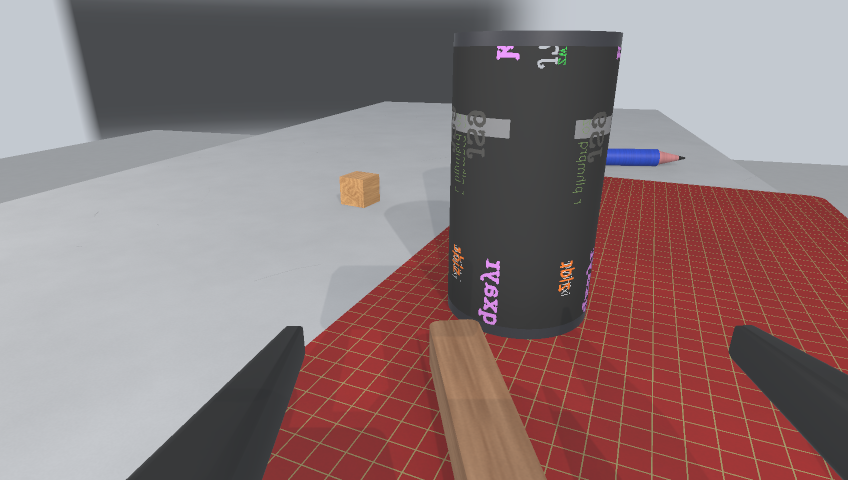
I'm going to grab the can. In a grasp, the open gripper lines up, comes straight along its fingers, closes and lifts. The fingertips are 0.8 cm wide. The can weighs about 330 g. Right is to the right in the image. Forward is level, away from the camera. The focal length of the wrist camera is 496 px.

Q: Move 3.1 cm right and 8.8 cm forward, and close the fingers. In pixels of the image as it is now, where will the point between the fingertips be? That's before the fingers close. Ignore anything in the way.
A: [561, 210]

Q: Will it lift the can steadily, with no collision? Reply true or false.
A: false
